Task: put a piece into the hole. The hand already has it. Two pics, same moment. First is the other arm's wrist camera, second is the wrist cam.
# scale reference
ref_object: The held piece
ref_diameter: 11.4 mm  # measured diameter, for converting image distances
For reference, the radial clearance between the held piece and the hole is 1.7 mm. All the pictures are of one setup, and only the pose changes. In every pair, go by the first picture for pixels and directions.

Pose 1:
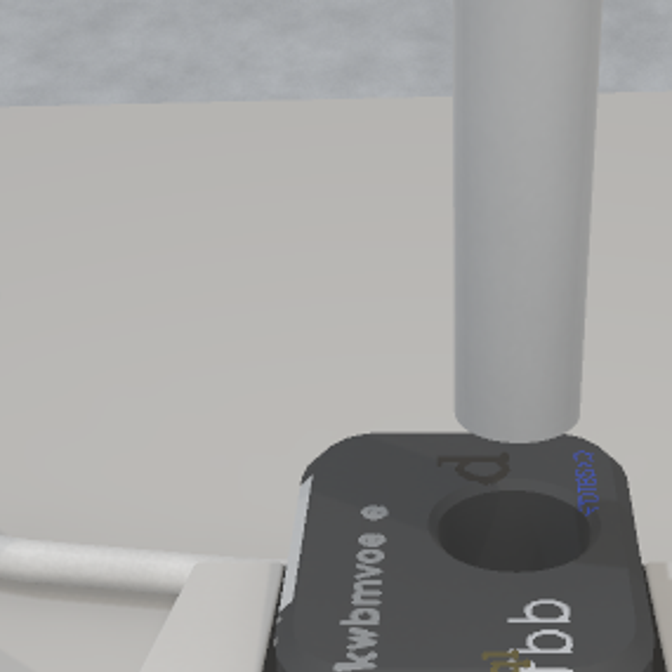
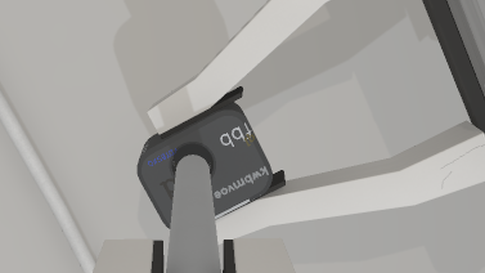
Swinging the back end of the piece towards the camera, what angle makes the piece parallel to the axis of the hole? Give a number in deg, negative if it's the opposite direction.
0
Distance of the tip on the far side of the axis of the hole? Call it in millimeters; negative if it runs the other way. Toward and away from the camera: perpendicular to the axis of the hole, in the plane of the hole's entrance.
0.0
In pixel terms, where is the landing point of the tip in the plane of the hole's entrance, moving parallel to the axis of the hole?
(514, 523)
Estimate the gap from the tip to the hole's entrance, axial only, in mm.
11.9 mm

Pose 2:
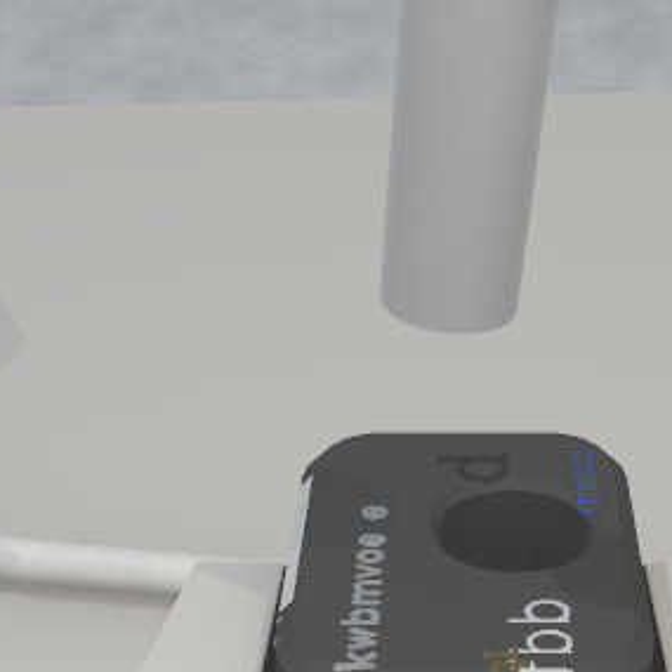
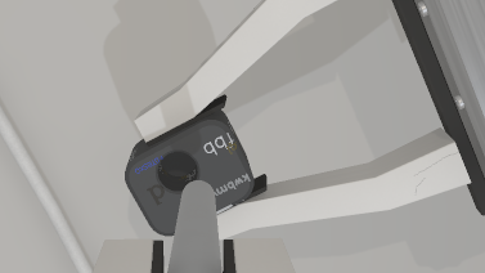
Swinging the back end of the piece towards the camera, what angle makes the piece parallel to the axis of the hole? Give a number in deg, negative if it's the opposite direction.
-2
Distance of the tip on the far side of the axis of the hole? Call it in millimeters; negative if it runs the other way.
-5.3
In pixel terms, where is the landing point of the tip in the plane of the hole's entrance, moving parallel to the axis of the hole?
(450, 553)
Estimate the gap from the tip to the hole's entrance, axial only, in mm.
24.9 mm

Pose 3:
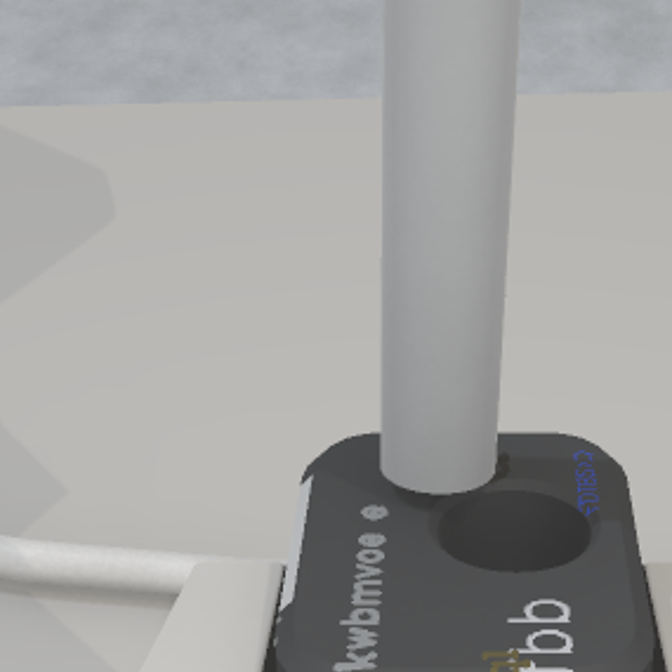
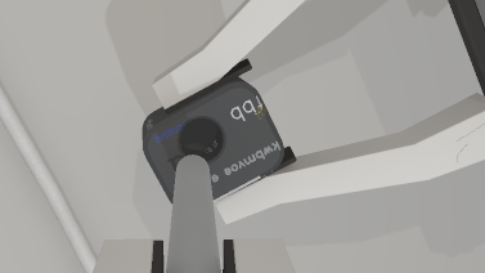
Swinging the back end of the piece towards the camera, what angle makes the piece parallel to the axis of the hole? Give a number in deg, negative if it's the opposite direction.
3
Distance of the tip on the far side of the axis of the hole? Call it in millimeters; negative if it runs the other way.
7.4
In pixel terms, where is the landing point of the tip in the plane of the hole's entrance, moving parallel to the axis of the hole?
(438, 482)
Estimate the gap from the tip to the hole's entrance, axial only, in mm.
1.9 mm

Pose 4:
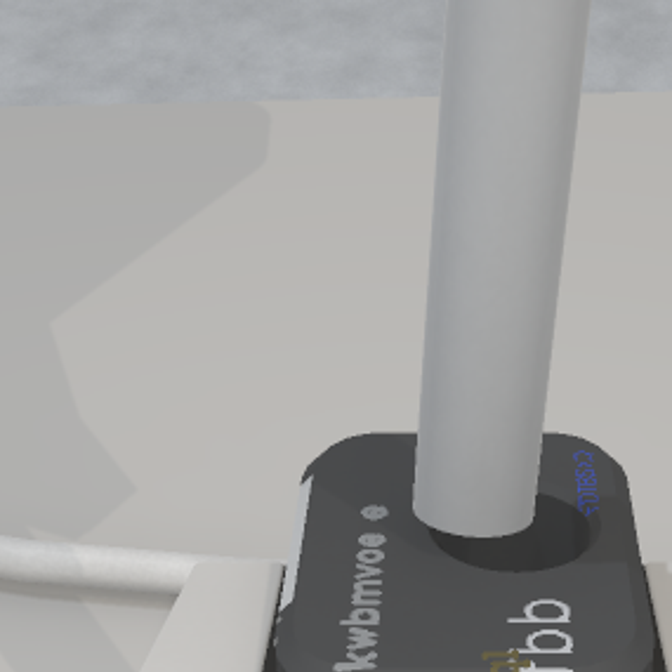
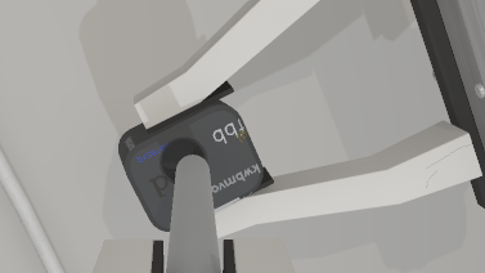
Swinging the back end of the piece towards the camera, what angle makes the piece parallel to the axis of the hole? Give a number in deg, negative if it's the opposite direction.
8
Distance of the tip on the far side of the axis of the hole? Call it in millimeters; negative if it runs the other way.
-1.3
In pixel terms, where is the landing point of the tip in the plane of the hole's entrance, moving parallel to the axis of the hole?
(473, 529)
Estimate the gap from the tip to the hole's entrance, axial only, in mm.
2.1 mm
